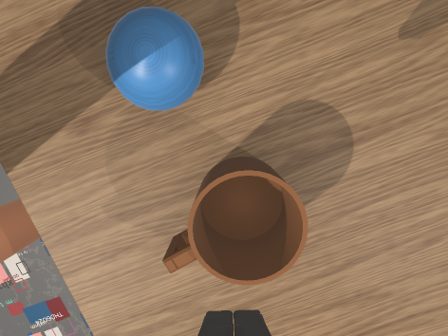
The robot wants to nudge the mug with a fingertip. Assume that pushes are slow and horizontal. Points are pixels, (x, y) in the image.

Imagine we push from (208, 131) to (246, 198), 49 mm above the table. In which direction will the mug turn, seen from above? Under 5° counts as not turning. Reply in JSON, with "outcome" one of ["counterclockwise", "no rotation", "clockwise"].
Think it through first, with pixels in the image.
In the image, it goes mostly down.
The center of mass is at (237, 214). Projected to the push's height, it's at (238, 218).
The push's line passes right of the center of mass.
Pushing down, right of the center of mass, turns it clockwise.
Answer: {"outcome": "clockwise"}
